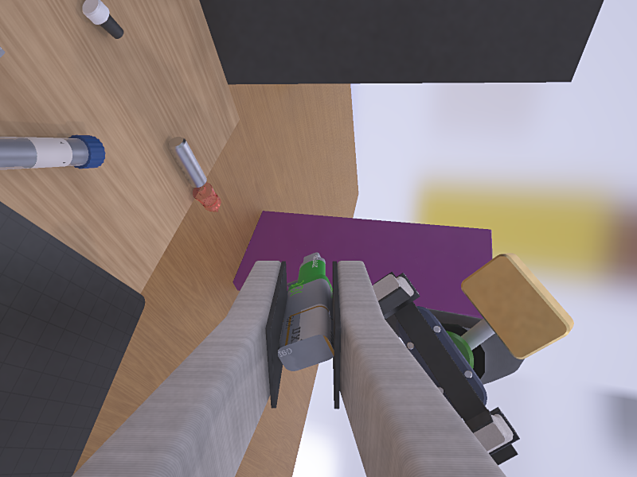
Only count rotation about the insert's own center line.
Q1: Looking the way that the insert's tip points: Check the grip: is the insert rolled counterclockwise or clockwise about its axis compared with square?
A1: Counterclockwise

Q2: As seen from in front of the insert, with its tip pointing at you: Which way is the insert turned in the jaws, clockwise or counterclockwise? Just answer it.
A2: Clockwise
